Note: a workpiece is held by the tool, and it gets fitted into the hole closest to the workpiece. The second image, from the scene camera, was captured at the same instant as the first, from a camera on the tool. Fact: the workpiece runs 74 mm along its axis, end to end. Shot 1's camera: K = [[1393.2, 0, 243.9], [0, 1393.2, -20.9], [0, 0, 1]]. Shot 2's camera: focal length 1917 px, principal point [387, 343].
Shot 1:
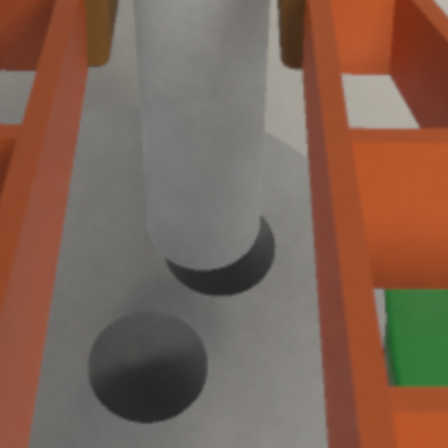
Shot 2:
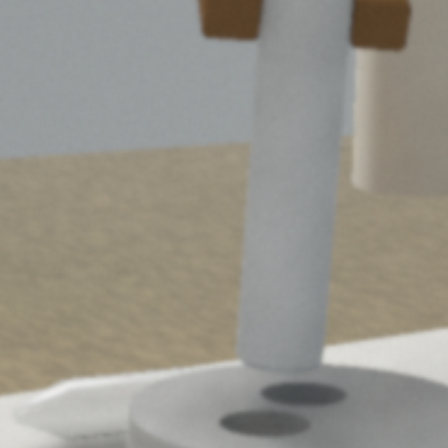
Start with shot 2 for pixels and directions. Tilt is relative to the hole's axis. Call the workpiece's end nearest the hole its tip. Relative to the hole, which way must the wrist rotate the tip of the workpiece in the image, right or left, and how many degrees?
Right, 2 degrees

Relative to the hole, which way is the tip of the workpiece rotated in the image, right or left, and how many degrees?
Left, 2 degrees

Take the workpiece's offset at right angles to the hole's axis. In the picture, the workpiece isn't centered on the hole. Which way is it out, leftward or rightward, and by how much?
Rightward, 2 mm

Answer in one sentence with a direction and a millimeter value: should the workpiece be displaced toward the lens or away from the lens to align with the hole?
It should be displaced 3 mm toward the lens.
